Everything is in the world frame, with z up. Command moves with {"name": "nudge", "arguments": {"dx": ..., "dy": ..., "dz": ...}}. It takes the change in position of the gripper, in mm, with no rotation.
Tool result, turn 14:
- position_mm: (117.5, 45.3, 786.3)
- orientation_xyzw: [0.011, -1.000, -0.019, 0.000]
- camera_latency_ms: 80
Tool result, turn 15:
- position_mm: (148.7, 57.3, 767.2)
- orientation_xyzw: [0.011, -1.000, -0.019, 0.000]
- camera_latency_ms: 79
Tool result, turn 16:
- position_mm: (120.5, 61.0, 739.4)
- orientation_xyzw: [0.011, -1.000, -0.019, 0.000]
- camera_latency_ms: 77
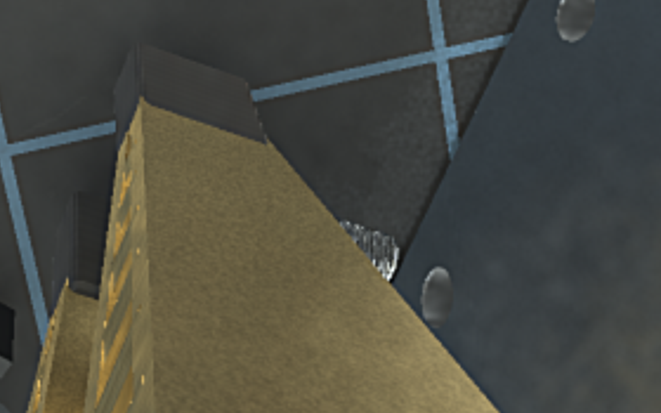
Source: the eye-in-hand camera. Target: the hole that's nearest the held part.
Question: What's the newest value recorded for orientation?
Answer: [0.011, -1.000, -0.019, 0.000]
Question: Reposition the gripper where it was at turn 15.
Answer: {"name": "nudge", "arguments": {"dx": 28.2, "dy": -3.7, "dz": 27.8}}
